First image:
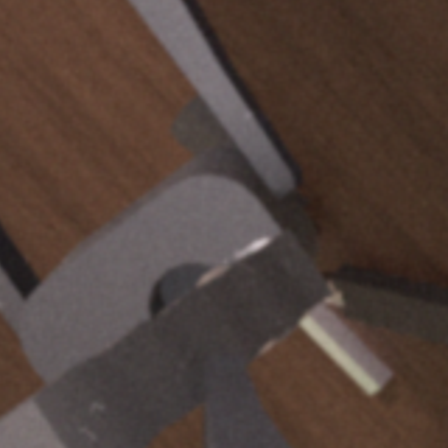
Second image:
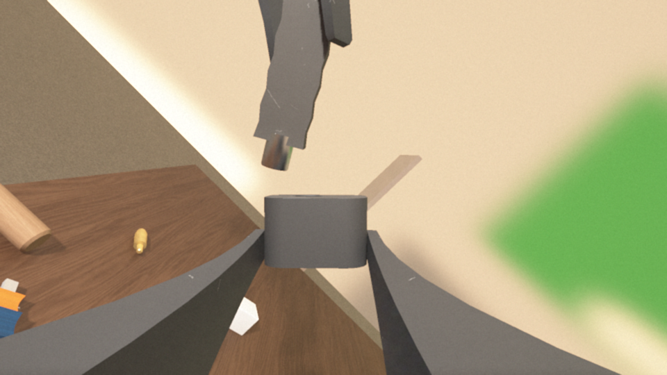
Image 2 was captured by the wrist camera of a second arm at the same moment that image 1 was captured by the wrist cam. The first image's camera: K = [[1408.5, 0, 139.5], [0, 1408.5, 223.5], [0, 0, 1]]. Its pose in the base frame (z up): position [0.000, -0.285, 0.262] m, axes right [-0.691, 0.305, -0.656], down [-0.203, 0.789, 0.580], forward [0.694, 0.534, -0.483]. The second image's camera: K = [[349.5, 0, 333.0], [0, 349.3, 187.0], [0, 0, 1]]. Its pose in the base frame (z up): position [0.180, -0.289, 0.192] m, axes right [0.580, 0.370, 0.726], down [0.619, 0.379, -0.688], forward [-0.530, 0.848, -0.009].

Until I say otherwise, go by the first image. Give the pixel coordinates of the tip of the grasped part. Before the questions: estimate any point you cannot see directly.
x=278, y=281
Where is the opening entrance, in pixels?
x=194, y=308
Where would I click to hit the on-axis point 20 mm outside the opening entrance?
x=170, y=358
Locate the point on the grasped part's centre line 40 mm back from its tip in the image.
x=111, y=402
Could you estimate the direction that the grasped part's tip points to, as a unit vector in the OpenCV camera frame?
[0.44, -0.23, 0.87]
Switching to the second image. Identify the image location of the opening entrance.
x=307, y=195
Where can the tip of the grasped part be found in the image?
x=274, y=167
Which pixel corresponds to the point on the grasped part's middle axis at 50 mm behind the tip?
x=308, y=24
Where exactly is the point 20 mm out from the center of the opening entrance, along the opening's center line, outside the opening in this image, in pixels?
x=308, y=139
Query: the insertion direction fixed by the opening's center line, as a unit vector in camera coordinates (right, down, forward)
[-0.01, 1.00, 0.03]
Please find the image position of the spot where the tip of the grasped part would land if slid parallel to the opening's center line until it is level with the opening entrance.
x=274, y=195
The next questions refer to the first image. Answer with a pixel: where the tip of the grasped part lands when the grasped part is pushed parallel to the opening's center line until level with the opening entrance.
x=284, y=259
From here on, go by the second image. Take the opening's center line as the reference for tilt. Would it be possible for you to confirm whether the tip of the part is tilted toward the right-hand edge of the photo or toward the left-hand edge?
It is tilted toward the left-hand edge.
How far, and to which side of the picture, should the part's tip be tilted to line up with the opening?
13° to the right
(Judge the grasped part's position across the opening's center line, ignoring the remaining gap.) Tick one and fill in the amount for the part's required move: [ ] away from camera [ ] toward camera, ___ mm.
Toward camera, 3.2 mm
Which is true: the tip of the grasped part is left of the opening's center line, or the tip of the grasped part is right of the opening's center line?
Left
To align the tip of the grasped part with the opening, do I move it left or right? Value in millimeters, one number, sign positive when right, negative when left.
12.0
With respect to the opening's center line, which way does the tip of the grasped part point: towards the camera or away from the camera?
Away
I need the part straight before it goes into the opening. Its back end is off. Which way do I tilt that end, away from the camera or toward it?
Away from the camera.
